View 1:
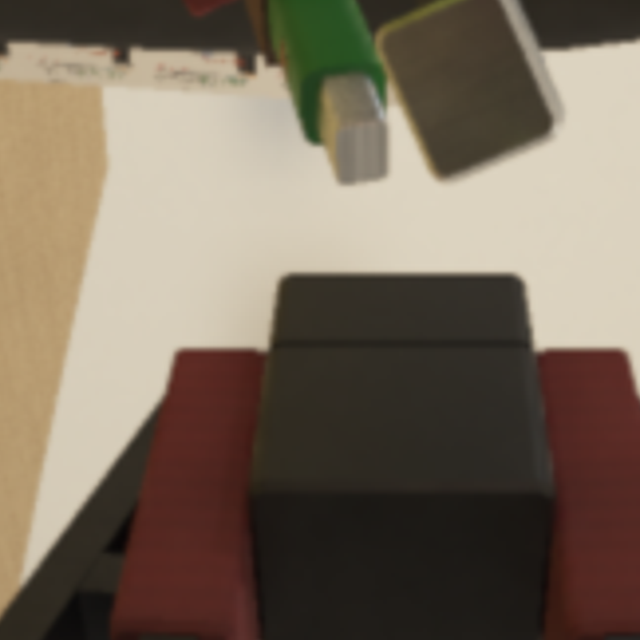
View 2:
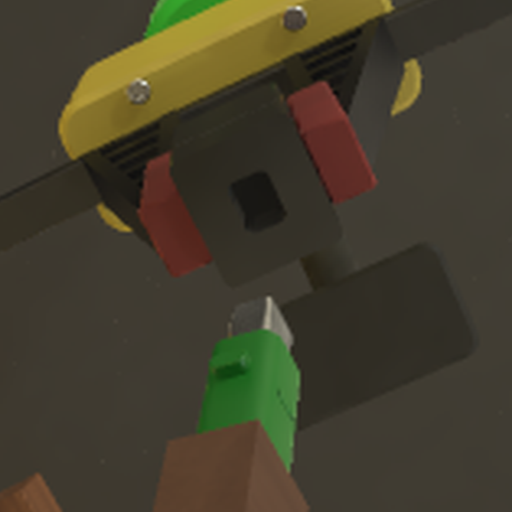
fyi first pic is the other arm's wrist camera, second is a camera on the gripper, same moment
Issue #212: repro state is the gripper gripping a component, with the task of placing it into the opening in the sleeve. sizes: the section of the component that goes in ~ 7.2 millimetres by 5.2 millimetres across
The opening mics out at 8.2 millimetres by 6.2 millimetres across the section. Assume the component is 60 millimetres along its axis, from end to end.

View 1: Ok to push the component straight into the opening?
Not yet. Swing the component's back end 15° to the right and 11° further from the camera, pivoting on its tip. Move the component 3.7 mm to the right and 6.0 mm further from the camera. Then push it straight in.
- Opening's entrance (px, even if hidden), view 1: [401, 384]
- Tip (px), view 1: [363, 154]
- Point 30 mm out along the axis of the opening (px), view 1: [401, 198]
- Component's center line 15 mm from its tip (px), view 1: [329, 64]
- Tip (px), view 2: [263, 322]
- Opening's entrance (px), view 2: [257, 202]
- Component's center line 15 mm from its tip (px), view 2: [250, 406]
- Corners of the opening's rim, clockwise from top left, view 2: [224, 186], [265, 167], [289, 218], [249, 236]
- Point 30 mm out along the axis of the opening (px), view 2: [270, 275]
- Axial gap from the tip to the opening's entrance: 27.1 mm
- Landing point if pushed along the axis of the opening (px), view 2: [252, 250]
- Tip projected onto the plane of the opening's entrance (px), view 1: [354, 319]
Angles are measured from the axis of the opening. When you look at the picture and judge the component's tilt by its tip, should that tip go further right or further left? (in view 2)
The tip should go further left.
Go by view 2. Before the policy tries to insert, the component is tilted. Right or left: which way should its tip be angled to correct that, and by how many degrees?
Left, 11 degrees
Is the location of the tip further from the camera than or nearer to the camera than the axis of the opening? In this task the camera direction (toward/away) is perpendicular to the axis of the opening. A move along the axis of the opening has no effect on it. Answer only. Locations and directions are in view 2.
Further
